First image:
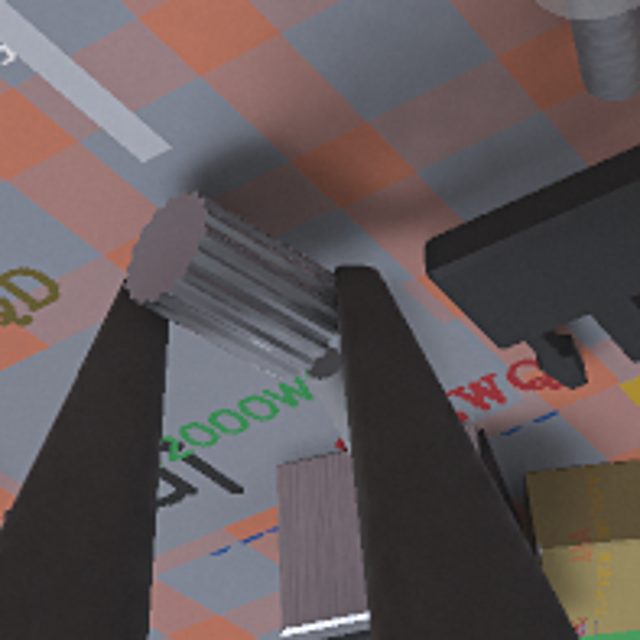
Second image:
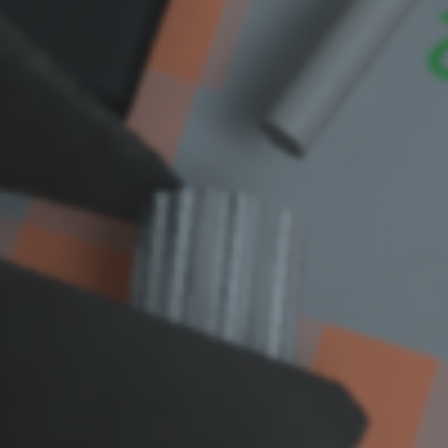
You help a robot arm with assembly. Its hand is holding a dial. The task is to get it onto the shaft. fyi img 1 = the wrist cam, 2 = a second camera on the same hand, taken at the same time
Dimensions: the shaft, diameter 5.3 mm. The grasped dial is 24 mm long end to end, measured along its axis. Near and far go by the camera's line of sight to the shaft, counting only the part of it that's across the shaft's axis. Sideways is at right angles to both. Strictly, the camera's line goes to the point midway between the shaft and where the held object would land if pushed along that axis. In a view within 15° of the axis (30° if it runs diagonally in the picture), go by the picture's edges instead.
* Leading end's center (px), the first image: [303, 323]
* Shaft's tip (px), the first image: [323, 362]
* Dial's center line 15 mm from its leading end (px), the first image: [219, 276]
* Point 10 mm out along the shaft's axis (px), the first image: [302, 321]
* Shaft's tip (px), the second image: [281, 139]
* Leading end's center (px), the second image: [224, 218]
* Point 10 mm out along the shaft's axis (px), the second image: [220, 221]
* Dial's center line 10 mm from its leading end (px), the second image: [213, 321]
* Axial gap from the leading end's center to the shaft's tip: 9.6 mm
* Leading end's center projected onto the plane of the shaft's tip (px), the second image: [281, 139]
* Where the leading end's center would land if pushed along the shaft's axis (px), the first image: [323, 363]

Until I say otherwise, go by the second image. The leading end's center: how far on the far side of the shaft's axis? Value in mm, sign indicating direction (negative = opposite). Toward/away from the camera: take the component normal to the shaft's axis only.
-0.1

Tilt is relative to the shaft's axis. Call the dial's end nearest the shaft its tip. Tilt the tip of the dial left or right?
Right

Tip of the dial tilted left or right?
Left

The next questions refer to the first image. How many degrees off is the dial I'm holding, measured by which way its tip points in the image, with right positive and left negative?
27°
